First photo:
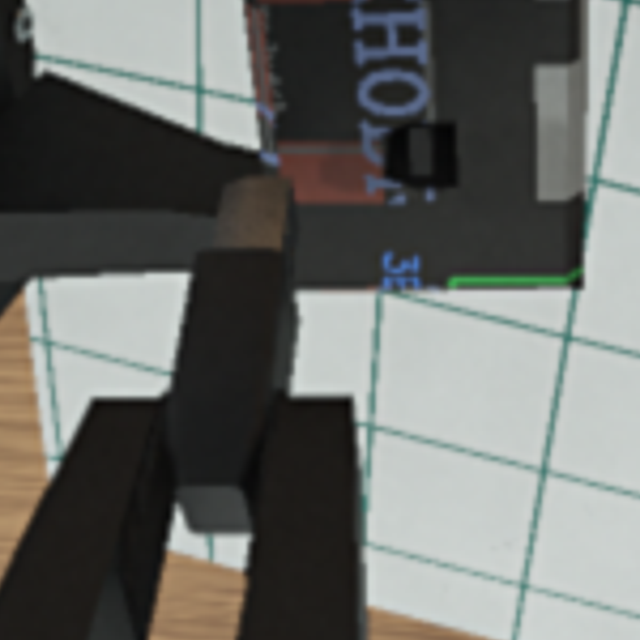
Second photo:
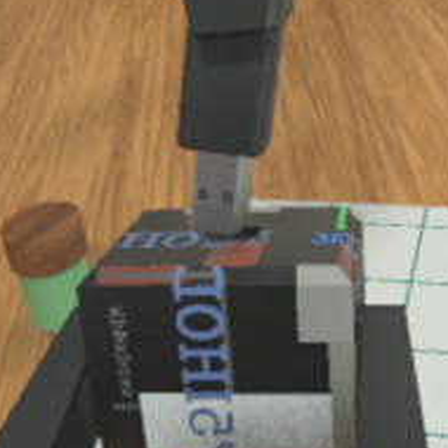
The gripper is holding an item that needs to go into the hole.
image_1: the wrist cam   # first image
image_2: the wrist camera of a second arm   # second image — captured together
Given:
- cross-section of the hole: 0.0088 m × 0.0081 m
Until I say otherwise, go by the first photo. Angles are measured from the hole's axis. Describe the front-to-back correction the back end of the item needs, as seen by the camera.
Leaning toward the camera
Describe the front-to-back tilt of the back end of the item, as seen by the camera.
Leaning away from the camera
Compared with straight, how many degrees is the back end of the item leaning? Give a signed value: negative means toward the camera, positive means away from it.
+9°
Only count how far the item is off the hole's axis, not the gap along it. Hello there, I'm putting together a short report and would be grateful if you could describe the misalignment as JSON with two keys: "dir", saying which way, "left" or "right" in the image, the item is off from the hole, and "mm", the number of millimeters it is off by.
{"dir": "left", "mm": 15.9}
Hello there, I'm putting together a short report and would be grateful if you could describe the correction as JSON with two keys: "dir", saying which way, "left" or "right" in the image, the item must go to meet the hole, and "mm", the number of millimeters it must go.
{"dir": "right", "mm": 15.9}
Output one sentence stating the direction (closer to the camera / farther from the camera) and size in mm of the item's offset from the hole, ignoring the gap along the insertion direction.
The item is 4.3 mm farther from the camera.
